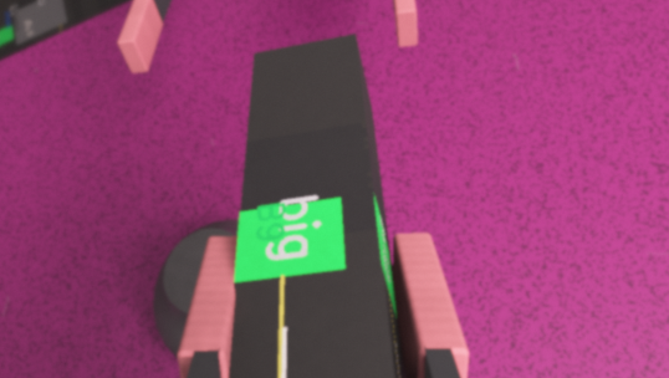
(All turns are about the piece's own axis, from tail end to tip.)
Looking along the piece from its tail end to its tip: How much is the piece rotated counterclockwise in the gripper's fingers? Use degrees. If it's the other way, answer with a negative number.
+11
